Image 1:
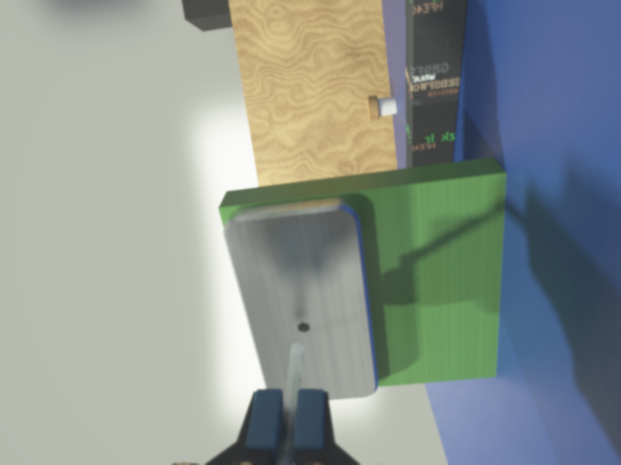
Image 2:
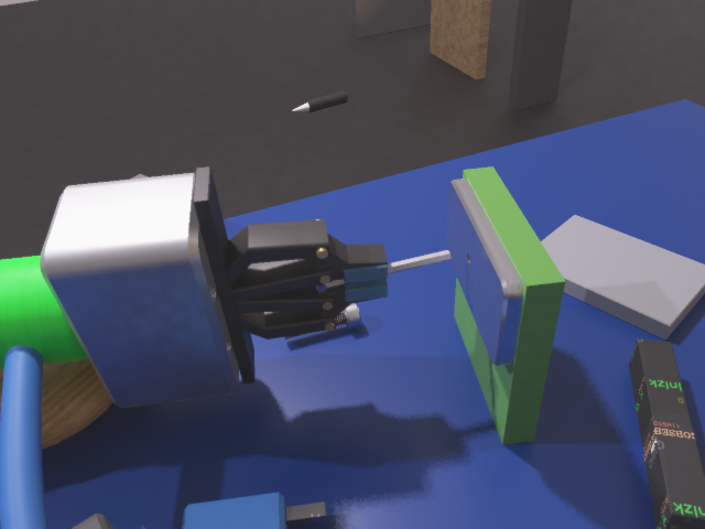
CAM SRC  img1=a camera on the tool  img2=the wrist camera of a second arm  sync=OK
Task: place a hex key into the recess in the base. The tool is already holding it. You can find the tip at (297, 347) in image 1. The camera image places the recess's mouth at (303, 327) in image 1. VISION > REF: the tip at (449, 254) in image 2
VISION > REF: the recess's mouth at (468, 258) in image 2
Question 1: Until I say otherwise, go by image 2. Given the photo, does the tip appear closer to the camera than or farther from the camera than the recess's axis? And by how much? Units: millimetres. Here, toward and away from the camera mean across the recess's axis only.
0.0 mm
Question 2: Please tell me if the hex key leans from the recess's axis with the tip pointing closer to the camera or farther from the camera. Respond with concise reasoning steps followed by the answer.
If it were straight, the hex key would be seen about 77° from end-on
It's seen about 72° from end-on
Its back end leans 77 - 72 = 5° closer to the camera, so its tip points farther from the camera
=> farther
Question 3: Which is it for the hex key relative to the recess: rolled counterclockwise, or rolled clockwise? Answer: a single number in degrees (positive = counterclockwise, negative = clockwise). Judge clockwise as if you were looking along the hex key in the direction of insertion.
-7
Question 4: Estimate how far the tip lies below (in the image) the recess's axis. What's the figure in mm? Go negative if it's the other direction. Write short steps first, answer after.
Tip at (449, 254), recess at (468, 258)
Gap along the axis ≈ 8.7 mm
Pushed straight in, it lands at (467, 252)
Its miss has a component of 6.0 px up in the image
Scale that way ≈ 2.19 px/mm
Offset = 6.0 / 2.19 = 2.7 mm
=> -2.7
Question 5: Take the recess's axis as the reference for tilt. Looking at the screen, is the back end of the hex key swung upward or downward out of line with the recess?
downward
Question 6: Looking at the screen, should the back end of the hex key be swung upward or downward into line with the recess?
upward
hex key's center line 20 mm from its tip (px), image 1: (293, 383)
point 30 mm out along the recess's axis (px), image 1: (298, 389)
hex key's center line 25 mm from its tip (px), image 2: (397, 266)
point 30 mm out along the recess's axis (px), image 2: (403, 266)
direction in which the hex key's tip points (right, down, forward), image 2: [0.96, -0.22, 0.16]
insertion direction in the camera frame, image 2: [0.99, -0.11, 0.06]
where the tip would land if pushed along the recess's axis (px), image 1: (298, 331)
